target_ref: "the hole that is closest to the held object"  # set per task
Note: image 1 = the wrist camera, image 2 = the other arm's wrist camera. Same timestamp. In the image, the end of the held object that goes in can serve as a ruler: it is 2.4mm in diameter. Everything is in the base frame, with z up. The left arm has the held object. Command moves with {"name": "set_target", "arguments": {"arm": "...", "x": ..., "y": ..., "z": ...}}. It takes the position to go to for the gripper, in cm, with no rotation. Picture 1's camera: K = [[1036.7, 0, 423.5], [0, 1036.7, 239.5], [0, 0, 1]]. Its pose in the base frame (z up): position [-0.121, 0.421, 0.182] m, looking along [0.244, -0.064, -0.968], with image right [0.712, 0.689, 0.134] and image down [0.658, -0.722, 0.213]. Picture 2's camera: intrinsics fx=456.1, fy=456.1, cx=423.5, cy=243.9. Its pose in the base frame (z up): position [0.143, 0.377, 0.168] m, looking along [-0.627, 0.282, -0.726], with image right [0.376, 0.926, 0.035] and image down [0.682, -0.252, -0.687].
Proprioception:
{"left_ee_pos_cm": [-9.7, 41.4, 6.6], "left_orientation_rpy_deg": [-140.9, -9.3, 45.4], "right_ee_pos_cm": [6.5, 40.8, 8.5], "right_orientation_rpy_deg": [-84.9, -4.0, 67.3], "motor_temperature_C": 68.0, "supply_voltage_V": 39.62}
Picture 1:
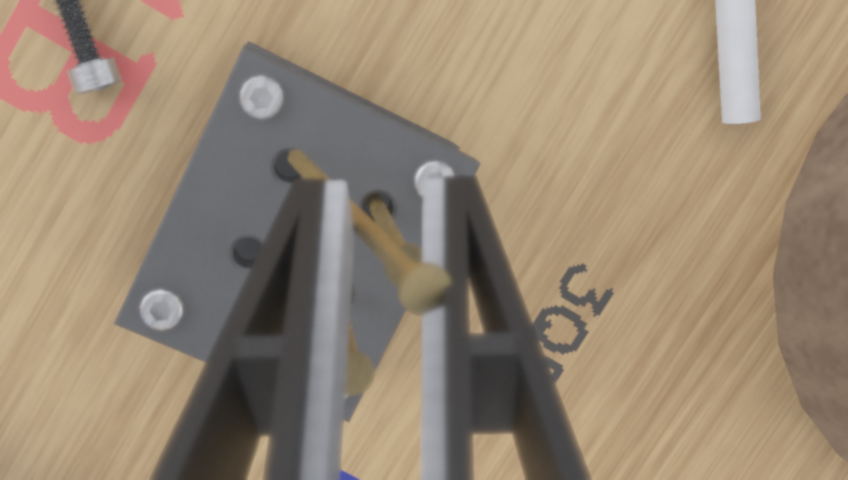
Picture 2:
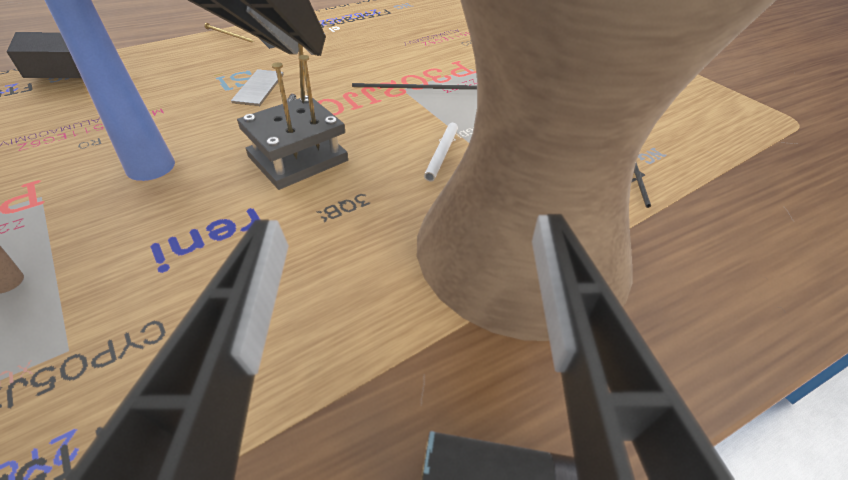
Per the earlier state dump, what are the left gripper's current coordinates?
[-9.7, 41.4, 6.6]
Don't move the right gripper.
{"name": "set_target", "arguments": {"arm": "right", "x": 6.5, "y": 40.8, "z": 8.5}}
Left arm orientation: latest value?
[-140.9, -9.3, 45.4]
